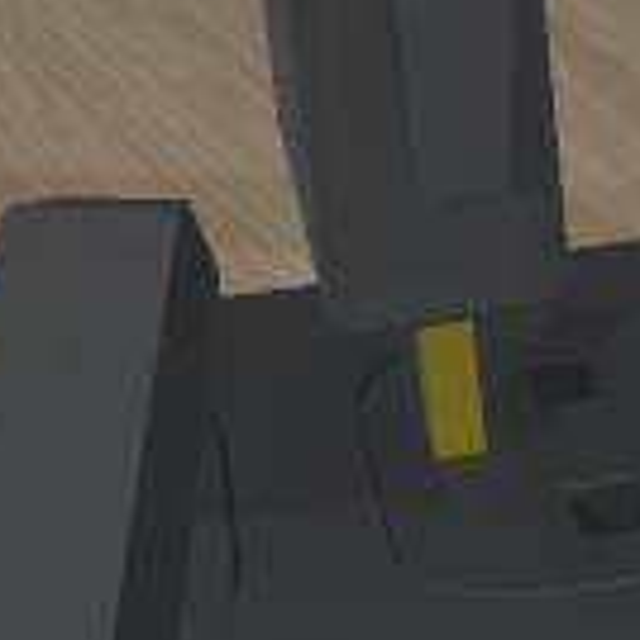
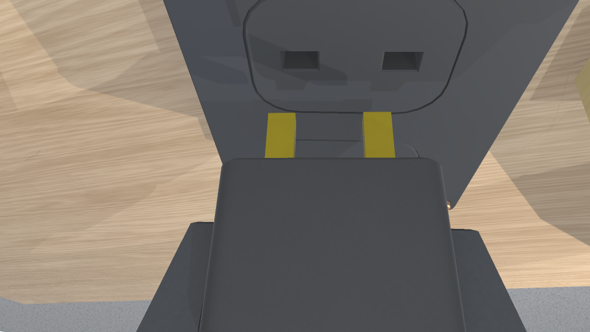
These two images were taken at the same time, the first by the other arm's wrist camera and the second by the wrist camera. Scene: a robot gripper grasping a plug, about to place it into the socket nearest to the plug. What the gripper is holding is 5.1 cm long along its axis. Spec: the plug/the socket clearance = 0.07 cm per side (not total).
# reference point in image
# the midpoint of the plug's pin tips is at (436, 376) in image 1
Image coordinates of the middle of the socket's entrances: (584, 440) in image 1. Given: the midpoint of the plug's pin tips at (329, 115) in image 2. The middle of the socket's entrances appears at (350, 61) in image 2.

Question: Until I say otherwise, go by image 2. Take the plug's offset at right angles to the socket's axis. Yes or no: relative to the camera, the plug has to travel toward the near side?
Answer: Yes

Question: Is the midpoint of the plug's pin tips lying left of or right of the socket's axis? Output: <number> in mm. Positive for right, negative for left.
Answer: -5

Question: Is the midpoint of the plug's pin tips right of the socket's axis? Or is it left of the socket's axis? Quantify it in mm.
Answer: Left, 5 mm

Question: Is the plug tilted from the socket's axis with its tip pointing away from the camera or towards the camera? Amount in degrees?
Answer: Towards, 1°

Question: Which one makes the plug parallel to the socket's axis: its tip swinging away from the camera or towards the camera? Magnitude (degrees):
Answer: Away, 1°

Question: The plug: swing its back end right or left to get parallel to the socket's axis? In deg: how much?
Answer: Left, 1°
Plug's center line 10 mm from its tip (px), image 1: (424, 273)
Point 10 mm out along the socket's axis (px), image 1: (577, 336)
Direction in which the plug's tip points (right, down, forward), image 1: [0.08, 0.94, 0.33]
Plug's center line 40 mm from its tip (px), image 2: (329, 286)
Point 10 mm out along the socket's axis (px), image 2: (350, 97)
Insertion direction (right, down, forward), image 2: [0.06, -0.86, 0.51]
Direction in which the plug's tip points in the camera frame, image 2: [0.03, -0.87, 0.49]
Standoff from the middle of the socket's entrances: 6 mm
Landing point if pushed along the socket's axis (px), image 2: (329, 96)
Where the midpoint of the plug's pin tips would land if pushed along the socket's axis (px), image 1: (441, 436)

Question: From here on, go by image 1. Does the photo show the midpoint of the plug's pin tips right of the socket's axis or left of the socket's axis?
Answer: Left

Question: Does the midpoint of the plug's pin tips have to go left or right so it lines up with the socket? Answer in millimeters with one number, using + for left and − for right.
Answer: -12

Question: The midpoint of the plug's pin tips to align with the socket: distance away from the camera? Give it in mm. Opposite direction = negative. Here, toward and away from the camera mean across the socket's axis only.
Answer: -3

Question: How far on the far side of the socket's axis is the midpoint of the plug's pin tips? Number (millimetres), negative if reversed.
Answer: 3
